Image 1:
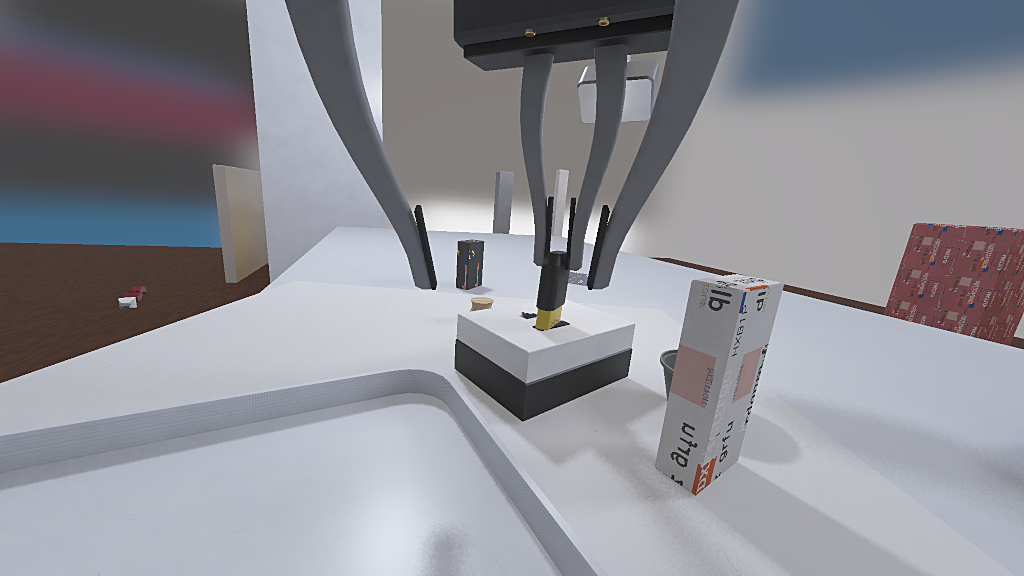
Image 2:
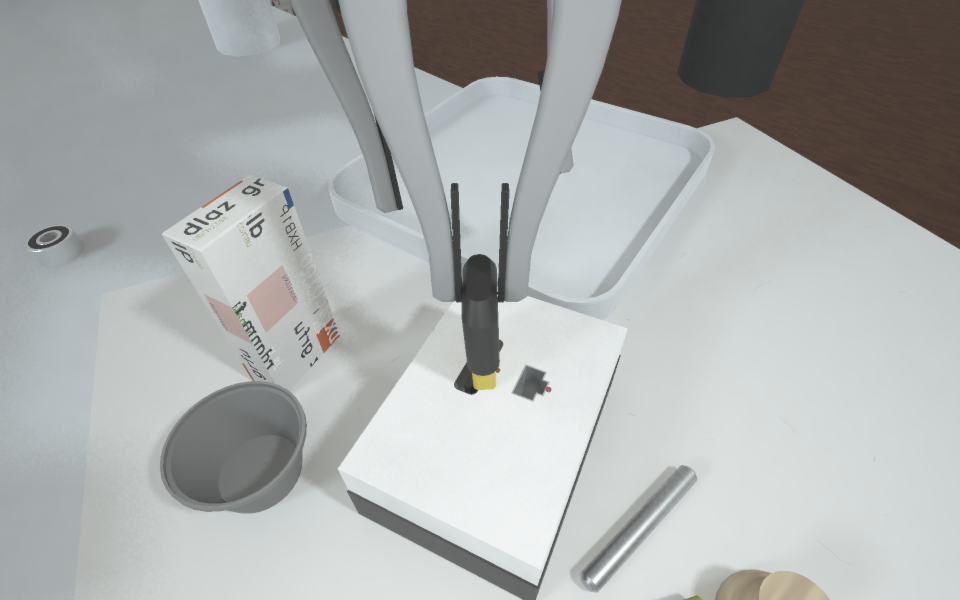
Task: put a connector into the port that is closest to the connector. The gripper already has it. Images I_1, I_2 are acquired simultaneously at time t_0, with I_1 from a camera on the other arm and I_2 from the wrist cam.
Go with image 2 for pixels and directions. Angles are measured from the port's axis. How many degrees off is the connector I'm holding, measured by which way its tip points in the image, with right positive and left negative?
2°
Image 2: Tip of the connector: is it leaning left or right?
Right.
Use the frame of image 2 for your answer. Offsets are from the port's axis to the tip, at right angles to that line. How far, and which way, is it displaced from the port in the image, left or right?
2 mm right
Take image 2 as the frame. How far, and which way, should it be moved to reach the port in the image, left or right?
2 mm left
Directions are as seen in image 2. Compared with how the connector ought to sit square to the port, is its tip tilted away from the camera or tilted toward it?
Away from the camera
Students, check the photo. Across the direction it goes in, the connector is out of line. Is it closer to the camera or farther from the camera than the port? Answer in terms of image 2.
Farther
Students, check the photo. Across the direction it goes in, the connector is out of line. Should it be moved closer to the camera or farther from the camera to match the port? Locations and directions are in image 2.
Closer
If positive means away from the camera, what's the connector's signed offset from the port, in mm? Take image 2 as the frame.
+1 mm
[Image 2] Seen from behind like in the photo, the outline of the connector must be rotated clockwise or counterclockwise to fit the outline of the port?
clockwise
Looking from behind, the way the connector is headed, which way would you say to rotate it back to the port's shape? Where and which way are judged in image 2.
Clockwise.
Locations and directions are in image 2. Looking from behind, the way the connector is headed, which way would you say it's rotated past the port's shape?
Counterclockwise.
